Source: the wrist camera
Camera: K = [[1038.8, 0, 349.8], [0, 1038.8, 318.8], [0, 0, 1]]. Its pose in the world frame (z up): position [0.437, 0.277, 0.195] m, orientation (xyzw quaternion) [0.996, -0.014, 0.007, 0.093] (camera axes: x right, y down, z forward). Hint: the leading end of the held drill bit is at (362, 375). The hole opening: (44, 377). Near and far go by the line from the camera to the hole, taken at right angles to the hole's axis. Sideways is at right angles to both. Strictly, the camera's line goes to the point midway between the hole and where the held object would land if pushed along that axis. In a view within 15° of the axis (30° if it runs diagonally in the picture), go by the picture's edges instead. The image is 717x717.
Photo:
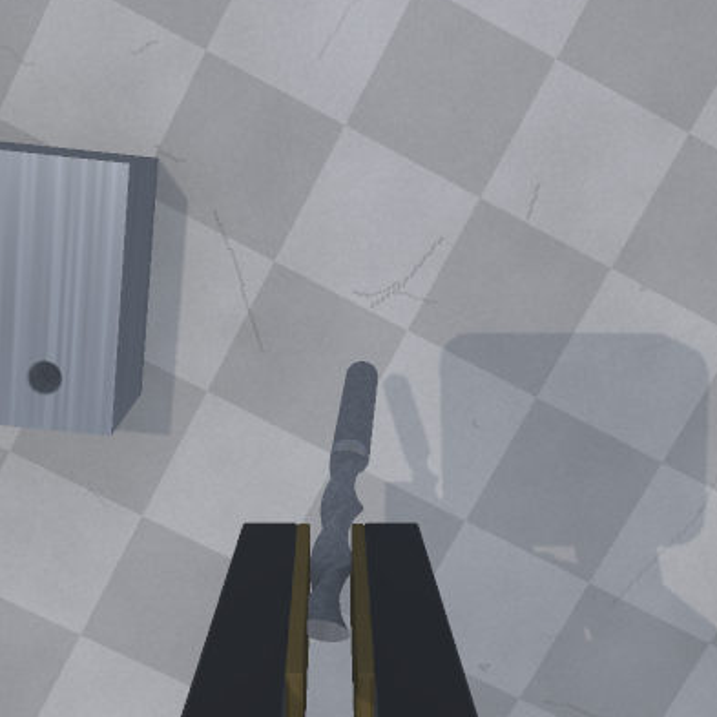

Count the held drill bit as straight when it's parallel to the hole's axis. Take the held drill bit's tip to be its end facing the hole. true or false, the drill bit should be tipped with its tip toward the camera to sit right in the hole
false
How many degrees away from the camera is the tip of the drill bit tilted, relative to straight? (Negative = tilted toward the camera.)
-8°
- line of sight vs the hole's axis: 21 degrees
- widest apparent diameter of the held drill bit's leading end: 26 px
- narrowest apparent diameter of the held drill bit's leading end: 24 px
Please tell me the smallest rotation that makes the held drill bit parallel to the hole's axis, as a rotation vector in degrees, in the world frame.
[-6, 5, 0]
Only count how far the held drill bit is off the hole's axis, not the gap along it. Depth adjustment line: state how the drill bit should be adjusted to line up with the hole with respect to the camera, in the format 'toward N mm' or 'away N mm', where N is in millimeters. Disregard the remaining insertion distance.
away 26.9 mm
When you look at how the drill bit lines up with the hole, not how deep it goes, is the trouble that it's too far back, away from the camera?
No
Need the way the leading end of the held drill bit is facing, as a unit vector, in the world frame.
[0.08, 0.11, -0.99]
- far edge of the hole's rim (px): (37, 392)
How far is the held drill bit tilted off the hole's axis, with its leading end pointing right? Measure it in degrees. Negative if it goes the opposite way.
+1
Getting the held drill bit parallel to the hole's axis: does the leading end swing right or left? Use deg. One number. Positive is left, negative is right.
+1
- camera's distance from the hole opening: 17.8 cm
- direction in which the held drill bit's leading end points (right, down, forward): [0.06, -0.29, 0.95]
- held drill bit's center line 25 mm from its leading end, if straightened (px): (367, 419)
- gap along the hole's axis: 0.83 cm
